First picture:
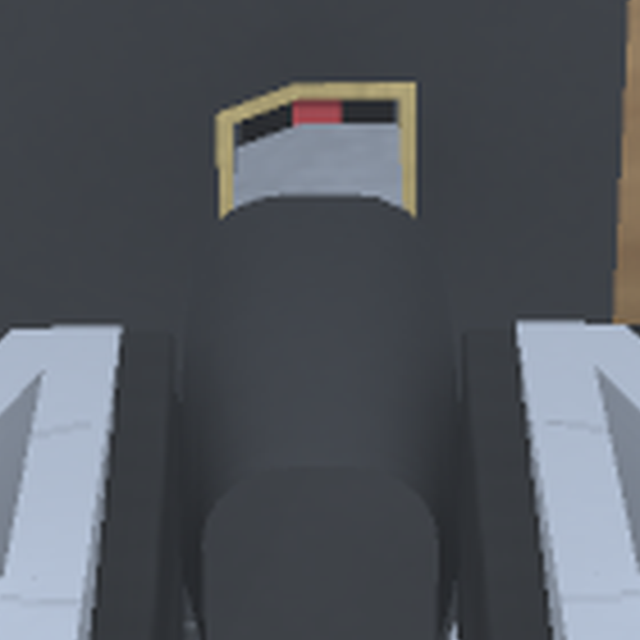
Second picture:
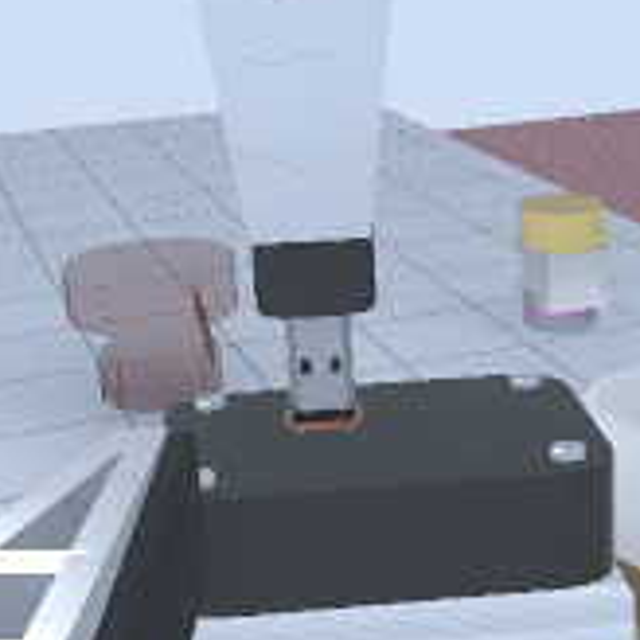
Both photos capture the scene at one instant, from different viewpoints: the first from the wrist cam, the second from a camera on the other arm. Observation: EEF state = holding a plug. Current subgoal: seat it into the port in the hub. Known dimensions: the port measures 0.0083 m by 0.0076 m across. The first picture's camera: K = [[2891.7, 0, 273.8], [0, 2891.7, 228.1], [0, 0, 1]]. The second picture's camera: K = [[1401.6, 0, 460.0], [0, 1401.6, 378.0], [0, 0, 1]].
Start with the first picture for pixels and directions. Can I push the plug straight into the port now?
Yes. It's lined up and straight, so push it straight in.
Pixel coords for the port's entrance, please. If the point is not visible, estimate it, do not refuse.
[317, 178]
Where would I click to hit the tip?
[317, 199]
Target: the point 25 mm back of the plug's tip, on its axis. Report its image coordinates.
[319, 520]
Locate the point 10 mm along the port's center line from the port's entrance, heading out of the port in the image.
[318, 289]
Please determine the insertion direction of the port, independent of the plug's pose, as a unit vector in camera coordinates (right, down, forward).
[0.01, -0.49, 0.87]
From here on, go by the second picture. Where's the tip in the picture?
[322, 402]
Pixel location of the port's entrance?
[324, 417]
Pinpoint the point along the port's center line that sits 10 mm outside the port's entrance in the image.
[318, 339]
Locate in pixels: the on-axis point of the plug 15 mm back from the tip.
[315, 283]
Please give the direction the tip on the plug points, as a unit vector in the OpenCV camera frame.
[0.04, 0.96, 0.28]
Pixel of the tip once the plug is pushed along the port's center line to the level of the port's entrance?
[324, 417]
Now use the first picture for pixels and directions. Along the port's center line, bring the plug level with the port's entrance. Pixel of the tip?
[317, 178]
